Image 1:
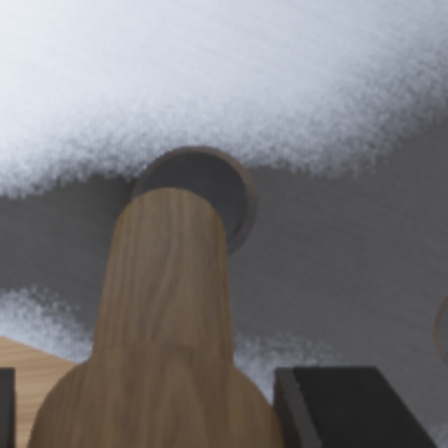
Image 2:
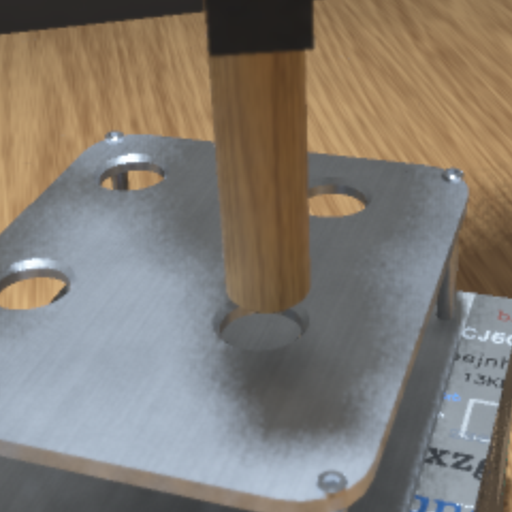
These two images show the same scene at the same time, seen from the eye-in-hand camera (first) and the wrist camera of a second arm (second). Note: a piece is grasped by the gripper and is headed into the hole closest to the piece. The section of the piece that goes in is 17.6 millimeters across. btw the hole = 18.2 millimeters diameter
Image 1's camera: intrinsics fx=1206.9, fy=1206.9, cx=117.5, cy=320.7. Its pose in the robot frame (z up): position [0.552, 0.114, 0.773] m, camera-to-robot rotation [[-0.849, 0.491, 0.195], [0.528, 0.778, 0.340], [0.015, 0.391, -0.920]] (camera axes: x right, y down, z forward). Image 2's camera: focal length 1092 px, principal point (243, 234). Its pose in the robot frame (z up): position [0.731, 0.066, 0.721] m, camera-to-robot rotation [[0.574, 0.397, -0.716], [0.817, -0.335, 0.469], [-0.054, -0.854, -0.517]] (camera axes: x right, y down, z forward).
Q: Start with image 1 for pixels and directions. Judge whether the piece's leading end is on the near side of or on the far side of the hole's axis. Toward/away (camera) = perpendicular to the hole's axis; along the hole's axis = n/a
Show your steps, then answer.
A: Image 1: leading end at (169, 237), hole at (194, 207)
Image 2: leading end at (268, 292), hole at (260, 320)
Let g be the gap along the axis, d the offset away from image 1's camera, and s the offset to the right in image 1
s ≈ -4.9 mm
In image 1 it looks 3.7 mm out along the axis: 0.31 g + 0.95 d + 0.04 s = 3.7
In image 2 it looks 5.7 mm out along the axis: 0.81 g + 0.14 d + 0.57 s = 5.7
Solving: g = 10.4 mm, d = 0.7 mm
=> Far side
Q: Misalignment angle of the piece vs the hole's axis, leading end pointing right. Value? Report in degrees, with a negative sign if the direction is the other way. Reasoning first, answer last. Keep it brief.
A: Leading end at (169, 237)
50 mm back along its center line: (161, 373)
If it were straight, that would be at (192, 374)
The difference has a component of 30.0 px left
At about 8.34 px/mm, that's 30.0 / 8.34 = 3.6 mm
Its tail end leans asin(3.6 / 50) = 4° that way, so its leading end points right
=> 4
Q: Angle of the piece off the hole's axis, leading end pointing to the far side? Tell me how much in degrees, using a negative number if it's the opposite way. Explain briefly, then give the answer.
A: Leading end at (169, 237)
50 mm back along its center line: (161, 373)
If it were straight, that would be at (192, 374)
The difference has a component of 6.7 px to the near side
At about 7.52 px/mm, that's 6.7 / 7.52 = 0.9 mm
Its tail end leans asin(0.9 / 50) = 1° that way, so its leading end points to the far side
=> 1
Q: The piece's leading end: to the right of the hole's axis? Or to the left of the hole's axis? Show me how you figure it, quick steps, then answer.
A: Leading end at (169, 237), hole at (194, 207)
Gap along the axis ≈ 10.3 mm
Pushed straight in, it lands at (166, 217)
Its miss has a component of 29.7 px left
Scale that way ≈ 6.05 px/mm
Offset = 29.7 / 6.05 = 4.9 mm
=> Left
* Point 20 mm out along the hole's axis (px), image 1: (204, 247)
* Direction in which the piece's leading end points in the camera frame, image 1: [0.06, -0.39, 0.92]
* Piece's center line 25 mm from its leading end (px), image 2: (263, 192)
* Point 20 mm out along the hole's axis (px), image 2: (256, 242)
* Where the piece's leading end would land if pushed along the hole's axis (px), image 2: (270, 332)
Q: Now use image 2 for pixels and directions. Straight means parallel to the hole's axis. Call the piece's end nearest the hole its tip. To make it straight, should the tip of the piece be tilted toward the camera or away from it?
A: The tip should be tilted 4° toward the camera.
